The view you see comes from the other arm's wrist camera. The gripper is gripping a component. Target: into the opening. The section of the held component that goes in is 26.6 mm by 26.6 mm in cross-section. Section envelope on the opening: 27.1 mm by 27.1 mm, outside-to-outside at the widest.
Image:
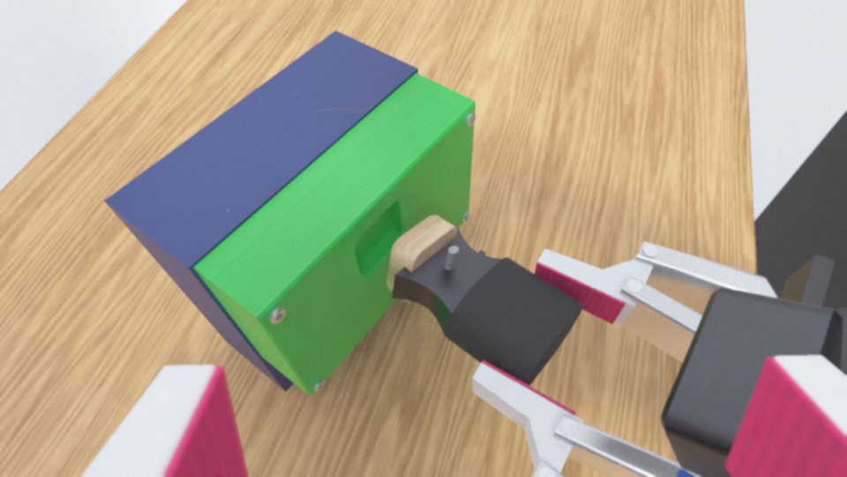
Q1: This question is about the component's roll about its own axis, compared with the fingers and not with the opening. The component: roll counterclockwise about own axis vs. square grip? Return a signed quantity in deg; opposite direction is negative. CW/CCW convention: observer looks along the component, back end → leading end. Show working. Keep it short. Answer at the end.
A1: Across its leading end, its midline runs from [388, 267] to [431, 235]
Square in the fingers, that would run from [389, 274] to [431, 227]
So it's rolled about 22° clockwise
Answer: -22
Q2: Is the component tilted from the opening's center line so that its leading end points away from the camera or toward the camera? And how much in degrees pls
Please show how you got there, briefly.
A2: If it were straight, the component would be seen about 68° from end-on
It's seen about 67° from end-on
Its back end leans 68 - 67 = 1° toward the camera, so its leading end points away from the camera
Answer: 1 deg away
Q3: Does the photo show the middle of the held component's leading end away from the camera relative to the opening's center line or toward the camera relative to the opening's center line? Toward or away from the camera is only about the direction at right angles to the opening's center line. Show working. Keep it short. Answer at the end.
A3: Leading end at [410, 250], opening at [381, 240]
Gap along the axis ≈ 14.5 mm
Pushed straight in, it lands at [381, 232]
Its miss has a component of 4.4 px toward the camera
Scale that way ≈ 1.08 px/mm
Offset = 4.4 / 1.08 = 4.1 mm
Answer: toward
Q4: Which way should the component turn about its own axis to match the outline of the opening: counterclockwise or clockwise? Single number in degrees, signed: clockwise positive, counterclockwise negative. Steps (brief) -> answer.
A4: Across its leading end, its midline runs from [388, 267] to [431, 235]
Matched to the opening, that would run from [388, 273] to [431, 229]
So it's rolled about 17° clockwise
Answer: -17
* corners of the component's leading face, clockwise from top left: [392, 242], [436, 211], [426, 258], [385, 289]
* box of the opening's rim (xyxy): [354, 197, 405, 281]
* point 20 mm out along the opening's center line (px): [421, 265]
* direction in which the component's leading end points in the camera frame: [-0.77, -0.51, 0.39]
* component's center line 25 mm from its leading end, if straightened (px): [464, 284]
